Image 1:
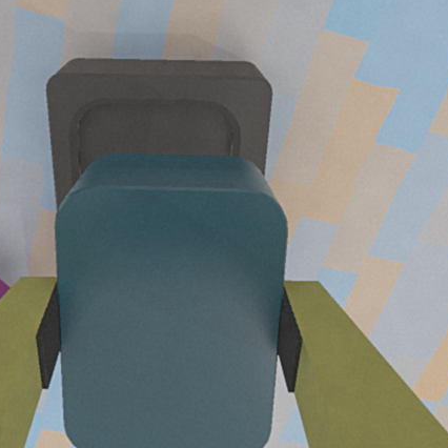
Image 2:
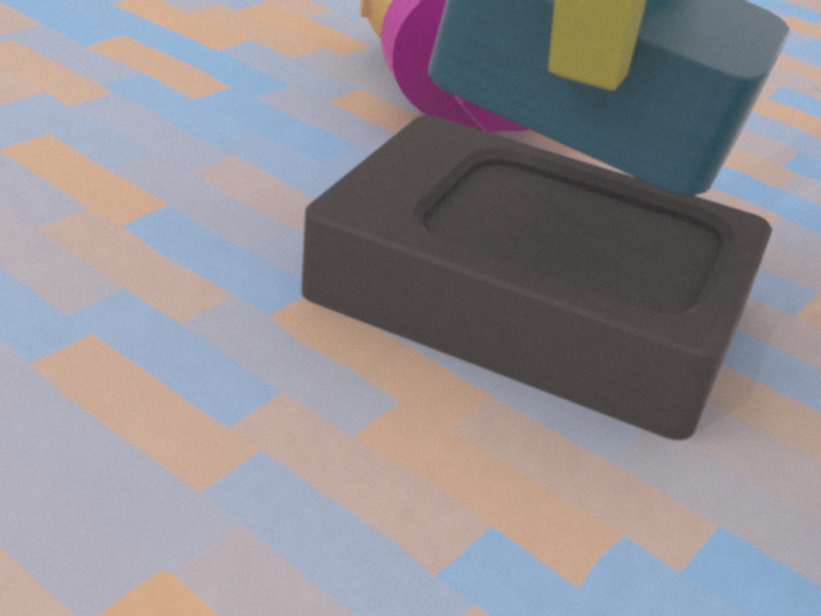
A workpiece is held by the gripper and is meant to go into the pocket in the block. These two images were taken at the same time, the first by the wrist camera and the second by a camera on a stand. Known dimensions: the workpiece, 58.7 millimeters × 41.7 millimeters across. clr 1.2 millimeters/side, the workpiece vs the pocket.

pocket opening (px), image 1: [154, 205]
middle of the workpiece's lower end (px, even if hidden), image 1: [171, 273]
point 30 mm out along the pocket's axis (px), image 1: [149, 266]
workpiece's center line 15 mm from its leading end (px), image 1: [170, 308]
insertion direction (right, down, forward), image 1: [0.00, -0.38, 0.93]
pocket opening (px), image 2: [576, 221]
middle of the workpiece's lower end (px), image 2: [586, 103]
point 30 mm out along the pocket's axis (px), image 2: [604, 95]
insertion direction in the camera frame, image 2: [-0.10, 0.81, 0.58]
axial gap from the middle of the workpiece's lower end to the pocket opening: 29.6 mm
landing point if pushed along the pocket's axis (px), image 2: [559, 229]
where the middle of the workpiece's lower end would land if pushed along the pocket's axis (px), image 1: [172, 211]

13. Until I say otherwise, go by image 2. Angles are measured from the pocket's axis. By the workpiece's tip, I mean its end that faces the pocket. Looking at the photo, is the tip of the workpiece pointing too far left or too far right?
It's pointing too far left.

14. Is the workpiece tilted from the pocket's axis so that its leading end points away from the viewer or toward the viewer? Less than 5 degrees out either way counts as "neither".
neither

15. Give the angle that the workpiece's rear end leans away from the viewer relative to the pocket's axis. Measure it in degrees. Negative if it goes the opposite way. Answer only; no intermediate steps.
-0.9

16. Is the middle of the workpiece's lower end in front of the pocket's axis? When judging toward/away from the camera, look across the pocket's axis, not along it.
yes

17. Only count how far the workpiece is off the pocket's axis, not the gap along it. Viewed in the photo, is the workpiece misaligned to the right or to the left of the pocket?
Left
